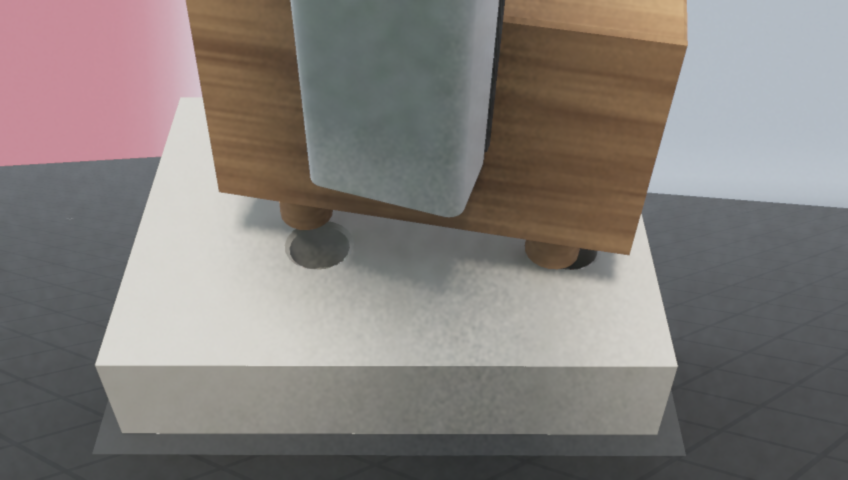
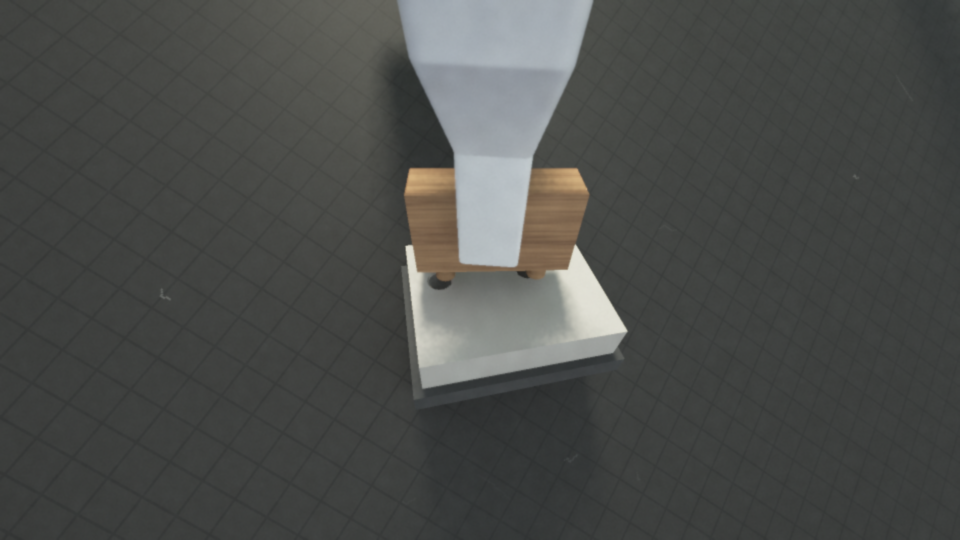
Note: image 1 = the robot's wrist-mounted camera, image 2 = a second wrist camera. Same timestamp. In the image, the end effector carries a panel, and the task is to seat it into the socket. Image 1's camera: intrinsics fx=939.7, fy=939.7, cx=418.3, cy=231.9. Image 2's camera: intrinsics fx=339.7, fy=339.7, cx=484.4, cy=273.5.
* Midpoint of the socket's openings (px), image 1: (443, 244)
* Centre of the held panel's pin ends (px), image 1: (427, 233)
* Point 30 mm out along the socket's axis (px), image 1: (446, 20)
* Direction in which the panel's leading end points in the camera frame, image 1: [-0.03, 0.70, 0.72]
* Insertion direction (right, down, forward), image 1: [0.01, 0.72, 0.70]
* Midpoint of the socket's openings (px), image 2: (484, 274)
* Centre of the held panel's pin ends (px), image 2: (490, 274)
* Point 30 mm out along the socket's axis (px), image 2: (491, 196)
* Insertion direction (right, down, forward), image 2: [-0.07, 0.68, 0.73]
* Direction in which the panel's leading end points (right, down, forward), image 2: [-0.03, 0.70, 0.72]
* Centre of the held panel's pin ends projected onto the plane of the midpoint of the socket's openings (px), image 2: (490, 276)
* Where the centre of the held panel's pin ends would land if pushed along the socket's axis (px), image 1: (427, 238)

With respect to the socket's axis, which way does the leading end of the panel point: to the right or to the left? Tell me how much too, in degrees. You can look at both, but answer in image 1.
Left, 2.0 deg

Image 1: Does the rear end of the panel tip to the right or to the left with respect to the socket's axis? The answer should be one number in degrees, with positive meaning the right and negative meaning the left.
2.0

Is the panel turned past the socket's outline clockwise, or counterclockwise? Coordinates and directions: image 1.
clockwise

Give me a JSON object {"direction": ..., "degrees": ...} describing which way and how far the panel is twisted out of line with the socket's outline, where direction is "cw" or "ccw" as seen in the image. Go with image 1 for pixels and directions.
{"direction": "cw", "degrees": 10.3}

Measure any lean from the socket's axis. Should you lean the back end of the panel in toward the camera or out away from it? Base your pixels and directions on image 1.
away

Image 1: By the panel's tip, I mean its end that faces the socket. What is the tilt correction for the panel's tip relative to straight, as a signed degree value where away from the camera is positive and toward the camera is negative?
-1.7°

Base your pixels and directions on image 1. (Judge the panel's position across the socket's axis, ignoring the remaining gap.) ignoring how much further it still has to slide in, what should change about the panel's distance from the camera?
make it closer

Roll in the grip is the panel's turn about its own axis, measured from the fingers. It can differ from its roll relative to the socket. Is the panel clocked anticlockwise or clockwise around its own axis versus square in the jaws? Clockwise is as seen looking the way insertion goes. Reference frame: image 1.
Anticlockwise

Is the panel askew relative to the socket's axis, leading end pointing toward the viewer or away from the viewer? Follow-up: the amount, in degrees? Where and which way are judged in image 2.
Toward, 1.0 deg

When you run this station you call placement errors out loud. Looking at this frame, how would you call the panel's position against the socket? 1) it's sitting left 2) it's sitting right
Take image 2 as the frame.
2

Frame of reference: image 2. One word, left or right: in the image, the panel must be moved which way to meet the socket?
left
